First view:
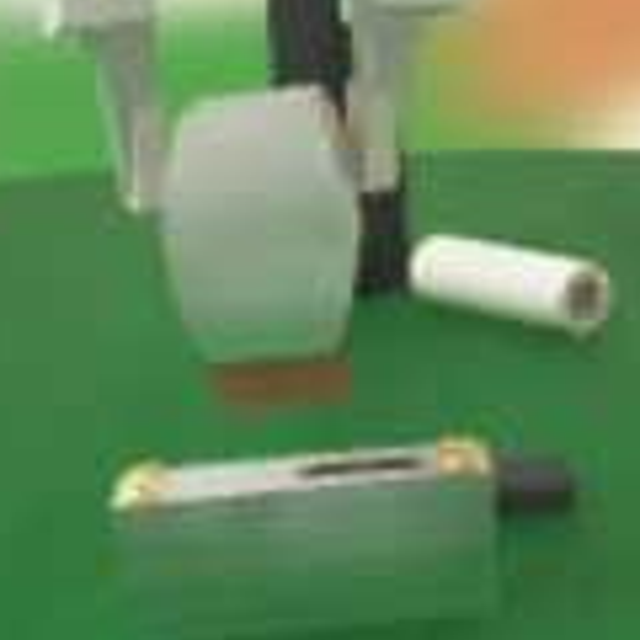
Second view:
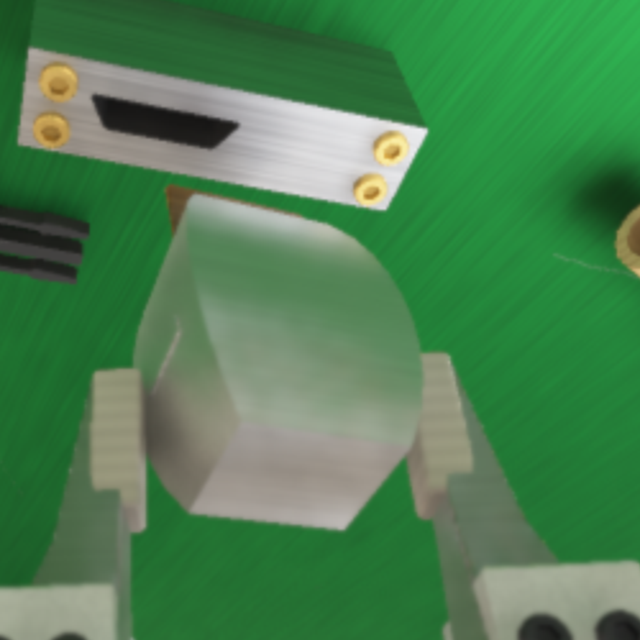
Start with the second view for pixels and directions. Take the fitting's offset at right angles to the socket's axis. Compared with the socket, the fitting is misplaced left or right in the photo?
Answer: Right
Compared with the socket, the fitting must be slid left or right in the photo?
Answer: Left
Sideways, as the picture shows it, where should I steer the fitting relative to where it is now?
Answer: Further left
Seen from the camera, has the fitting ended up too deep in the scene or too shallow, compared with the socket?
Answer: Too deep
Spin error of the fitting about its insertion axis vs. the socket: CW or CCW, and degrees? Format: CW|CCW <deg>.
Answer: CW 4.9
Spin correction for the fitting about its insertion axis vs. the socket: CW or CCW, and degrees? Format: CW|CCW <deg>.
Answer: CCW 4.9
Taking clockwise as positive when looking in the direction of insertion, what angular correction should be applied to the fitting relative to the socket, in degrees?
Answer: -4.9°
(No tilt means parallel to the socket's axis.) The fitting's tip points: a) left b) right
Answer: a
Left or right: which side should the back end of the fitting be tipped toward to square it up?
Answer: Left
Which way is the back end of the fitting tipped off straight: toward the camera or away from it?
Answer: The back end is tipped toward the camera.
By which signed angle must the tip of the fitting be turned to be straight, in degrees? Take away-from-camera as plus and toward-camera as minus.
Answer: -1.6°
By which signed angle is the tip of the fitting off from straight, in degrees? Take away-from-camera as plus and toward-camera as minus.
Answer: +1.6°
